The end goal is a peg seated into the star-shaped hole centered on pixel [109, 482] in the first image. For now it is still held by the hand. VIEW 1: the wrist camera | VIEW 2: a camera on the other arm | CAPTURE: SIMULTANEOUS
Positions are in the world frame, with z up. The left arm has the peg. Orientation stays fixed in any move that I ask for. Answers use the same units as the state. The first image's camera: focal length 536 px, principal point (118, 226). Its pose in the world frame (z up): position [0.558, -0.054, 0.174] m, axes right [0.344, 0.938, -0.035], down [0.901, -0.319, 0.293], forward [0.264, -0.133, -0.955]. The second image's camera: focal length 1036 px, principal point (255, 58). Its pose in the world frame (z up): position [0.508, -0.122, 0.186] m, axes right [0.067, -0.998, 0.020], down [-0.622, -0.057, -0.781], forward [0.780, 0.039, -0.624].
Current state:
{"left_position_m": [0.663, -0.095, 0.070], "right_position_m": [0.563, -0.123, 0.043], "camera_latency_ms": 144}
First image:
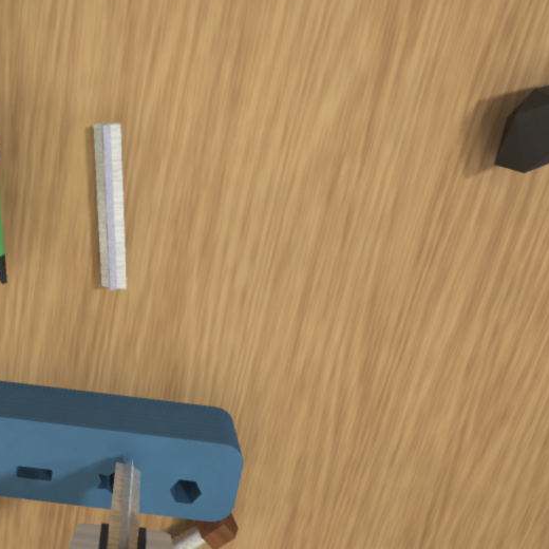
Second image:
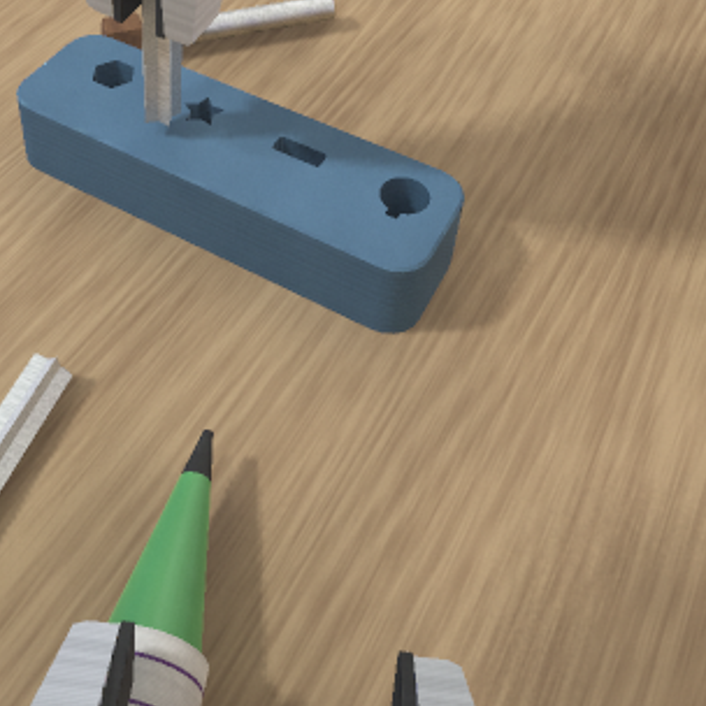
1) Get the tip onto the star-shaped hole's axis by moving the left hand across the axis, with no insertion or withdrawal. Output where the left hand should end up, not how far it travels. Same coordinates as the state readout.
[0.669, -0.103, 0.070]
